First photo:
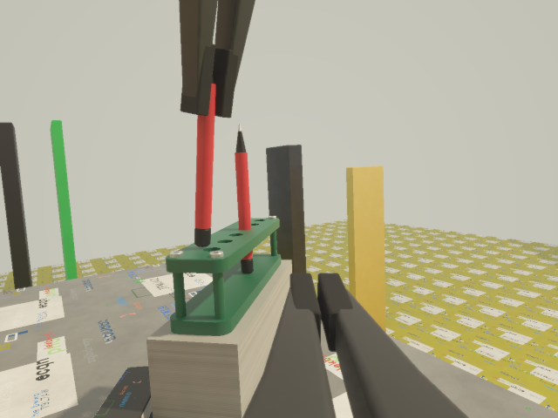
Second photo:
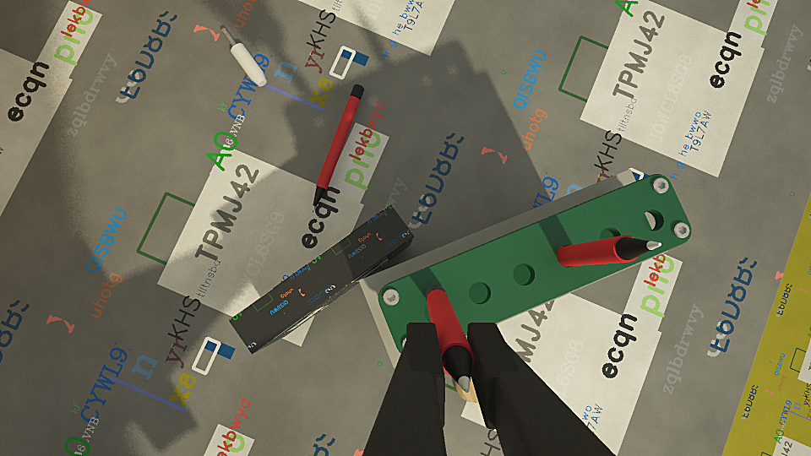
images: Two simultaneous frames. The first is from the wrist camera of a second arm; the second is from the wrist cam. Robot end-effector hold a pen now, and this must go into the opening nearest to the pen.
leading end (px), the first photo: [202, 245]
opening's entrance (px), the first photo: [211, 249]
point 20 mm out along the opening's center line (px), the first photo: [209, 210]
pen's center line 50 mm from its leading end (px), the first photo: [205, 147]
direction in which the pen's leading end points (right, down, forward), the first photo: [-0.07, 0.98, 0.20]
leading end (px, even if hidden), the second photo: [435, 295]
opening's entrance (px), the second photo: [435, 311]
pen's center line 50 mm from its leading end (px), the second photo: [446, 327]
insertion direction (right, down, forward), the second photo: [-0.03, 0.10, 0.99]
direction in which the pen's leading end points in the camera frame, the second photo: [0.00, -0.05, 1.00]
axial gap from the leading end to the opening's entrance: 1.6 mm
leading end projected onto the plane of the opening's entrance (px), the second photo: [435, 295]
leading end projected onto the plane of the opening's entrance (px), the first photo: [202, 248]

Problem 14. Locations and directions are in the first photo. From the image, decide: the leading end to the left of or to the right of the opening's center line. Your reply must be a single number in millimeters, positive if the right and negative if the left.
-4.5

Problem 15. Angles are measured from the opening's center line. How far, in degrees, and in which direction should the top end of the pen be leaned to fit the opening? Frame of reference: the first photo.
5° to the left

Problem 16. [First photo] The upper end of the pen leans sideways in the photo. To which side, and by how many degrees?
Right, 5°

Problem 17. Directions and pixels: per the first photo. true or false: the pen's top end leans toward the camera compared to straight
true

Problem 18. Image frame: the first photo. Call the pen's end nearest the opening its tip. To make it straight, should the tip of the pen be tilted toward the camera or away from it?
The tip should be tilted 7° toward the camera.

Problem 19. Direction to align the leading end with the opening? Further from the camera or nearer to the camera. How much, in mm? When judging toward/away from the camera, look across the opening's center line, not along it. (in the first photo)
nearer, 4.9 mm

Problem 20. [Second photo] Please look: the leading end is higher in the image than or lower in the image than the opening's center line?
higher

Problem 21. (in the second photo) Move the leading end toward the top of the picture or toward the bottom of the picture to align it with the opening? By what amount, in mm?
down, 6.6 mm
